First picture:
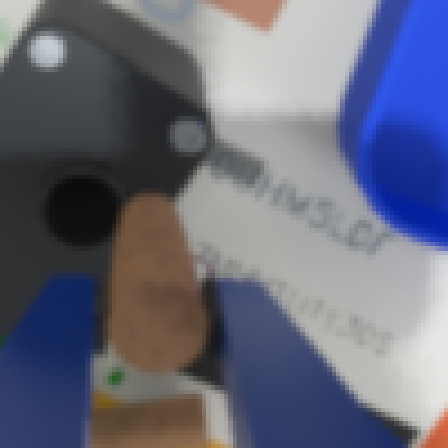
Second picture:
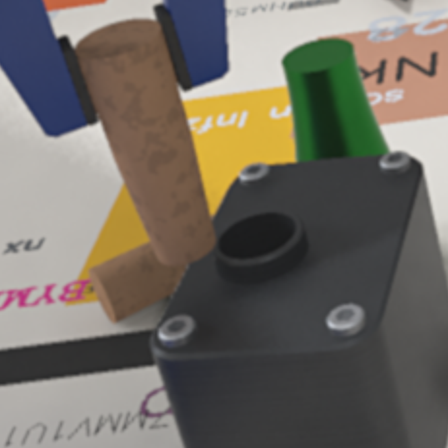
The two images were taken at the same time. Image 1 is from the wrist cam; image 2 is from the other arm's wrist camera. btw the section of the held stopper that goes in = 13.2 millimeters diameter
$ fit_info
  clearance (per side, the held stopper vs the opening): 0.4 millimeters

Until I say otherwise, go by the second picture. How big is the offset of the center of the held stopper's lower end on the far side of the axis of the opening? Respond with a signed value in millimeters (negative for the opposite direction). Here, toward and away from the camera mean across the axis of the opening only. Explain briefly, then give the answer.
The second picture: leading end at [186, 247], opening at [257, 235]
The first picture: leading end at [150, 221], opening at [82, 211]
Let g be the gap along the axis, d the offset away from the second picture's camera, and s the offset to the right in the second picture
s ≈ -12.1 mm
In the second picture it looks 1.6 mm out along the axis: 0.85 g + 0.52 d + 0.02 s = 1.6
In the first picture it looks -0.3 mm out along the axis: 0.36 g + 0.93 d + 0.04 s = -0.3
Solving: g = 2.7 mm, d = -0.8 mm
Final answer: -0.8
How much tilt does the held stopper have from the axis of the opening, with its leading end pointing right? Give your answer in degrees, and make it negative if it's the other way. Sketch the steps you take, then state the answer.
Leading end at [186, 247]
30 mm back along its center line: [137, 99]
If it were straight, that would be at [141, 97]
The difference has a component of 3.6 px left
At about 6.34 px/mm, that's 3.6 / 6.34 = 0.6 mm
Its rear end leans asin(0.6 / 30) = 1° that way, so its leading end points right
Final answer: 1
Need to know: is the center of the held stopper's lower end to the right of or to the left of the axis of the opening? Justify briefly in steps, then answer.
Leading end at [186, 247], opening at [257, 235]
Gap along the axis ≈ 2.6 mm
Pushed straight in, it lands at [190, 259]
Its miss has a component of 70.9 px left
Scale that way ≈ 5.88 px/mm
Offset = 70.9 / 5.88 = 12.1 mm
Final answer: left
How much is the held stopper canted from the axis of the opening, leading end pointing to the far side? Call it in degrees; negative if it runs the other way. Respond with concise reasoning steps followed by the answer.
Leading end at [186, 247]
30 mm back along its center line: [137, 99]
If it were straight, that would be at [141, 97]
The difference has a component of 0.5 px to the near side
At about 2.52 px/mm, that's 0.5 / 2.52 = 0.2 mm
Its rear end leans asin(0.2 / 30) = 0° that way
Final answer: 0
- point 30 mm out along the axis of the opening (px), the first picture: [70, 282]
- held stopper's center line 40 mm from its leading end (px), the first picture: [157, 324]
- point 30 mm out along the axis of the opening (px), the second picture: [216, 88]
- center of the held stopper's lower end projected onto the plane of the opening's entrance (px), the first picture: [150, 215]
